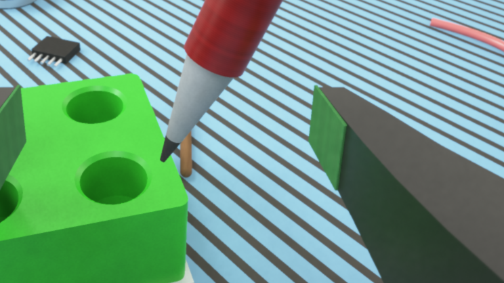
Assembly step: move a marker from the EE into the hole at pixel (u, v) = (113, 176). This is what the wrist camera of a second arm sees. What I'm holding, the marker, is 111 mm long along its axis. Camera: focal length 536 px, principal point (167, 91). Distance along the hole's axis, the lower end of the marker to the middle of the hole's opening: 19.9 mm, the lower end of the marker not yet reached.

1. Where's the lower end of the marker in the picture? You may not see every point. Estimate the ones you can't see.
(162, 160)
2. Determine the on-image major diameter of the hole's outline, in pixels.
68 px
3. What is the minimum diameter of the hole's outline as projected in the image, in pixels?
47 px
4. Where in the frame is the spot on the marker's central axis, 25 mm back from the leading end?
(193, 98)
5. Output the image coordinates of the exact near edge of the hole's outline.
(113, 201)
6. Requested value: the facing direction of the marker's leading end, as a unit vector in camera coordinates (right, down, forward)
[-0.37, 0.80, 0.48]
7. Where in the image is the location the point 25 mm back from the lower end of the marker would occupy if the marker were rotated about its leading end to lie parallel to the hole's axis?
(162, 96)
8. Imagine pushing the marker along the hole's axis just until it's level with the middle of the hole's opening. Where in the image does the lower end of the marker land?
(162, 204)
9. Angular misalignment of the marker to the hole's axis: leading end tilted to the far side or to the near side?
near side
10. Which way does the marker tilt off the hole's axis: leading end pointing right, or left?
left
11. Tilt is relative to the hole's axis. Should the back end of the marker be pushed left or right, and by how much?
Left, 22°
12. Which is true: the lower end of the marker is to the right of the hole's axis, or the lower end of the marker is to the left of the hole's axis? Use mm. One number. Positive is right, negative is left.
+17
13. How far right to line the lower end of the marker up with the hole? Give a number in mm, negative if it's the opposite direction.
-17
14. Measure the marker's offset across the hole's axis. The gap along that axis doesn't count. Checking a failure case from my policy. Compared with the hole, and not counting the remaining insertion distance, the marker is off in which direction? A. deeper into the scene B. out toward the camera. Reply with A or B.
B
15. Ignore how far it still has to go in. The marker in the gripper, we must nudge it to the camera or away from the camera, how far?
Away from the camera, 15 mm.
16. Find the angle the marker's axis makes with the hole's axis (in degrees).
22°
